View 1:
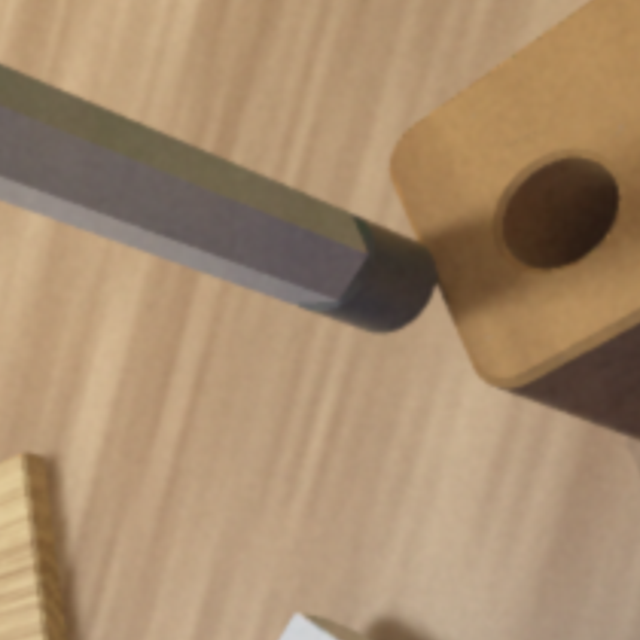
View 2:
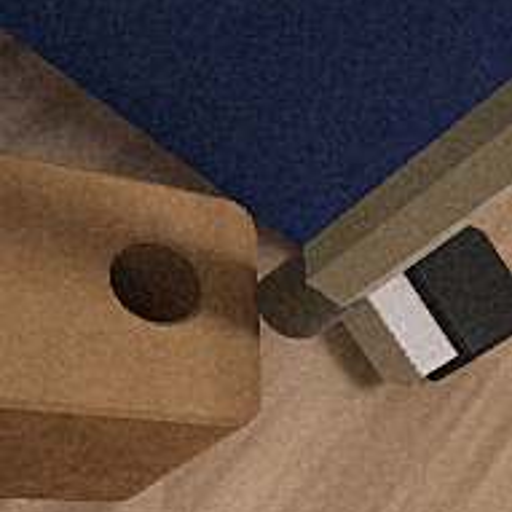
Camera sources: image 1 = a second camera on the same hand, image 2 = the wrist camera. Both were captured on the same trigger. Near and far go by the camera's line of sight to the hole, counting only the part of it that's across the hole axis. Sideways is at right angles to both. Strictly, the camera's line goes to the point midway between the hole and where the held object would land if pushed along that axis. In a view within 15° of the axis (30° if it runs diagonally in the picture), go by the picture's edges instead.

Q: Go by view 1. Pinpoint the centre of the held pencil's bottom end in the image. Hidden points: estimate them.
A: (395, 287)
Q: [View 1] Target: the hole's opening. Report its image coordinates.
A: (555, 211)
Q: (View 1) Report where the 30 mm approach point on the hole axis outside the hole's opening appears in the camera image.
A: (363, 113)
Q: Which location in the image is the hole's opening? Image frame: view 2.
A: (158, 280)
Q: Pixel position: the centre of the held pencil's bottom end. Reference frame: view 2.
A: (289, 307)
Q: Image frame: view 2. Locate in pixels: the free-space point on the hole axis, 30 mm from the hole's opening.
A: (281, 173)
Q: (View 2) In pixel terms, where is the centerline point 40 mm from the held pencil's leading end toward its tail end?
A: (472, 168)
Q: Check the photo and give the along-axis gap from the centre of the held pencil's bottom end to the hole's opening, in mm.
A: 1.3 mm
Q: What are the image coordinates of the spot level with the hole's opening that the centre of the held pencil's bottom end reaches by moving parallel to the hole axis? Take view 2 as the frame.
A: (284, 311)
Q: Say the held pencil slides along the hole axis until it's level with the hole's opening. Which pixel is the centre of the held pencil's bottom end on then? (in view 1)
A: (402, 291)
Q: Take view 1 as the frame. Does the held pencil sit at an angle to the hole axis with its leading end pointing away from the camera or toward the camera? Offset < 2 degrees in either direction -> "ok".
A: ok
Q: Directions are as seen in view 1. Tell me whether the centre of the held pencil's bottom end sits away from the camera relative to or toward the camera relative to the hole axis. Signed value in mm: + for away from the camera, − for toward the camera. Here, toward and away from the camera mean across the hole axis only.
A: +8.9
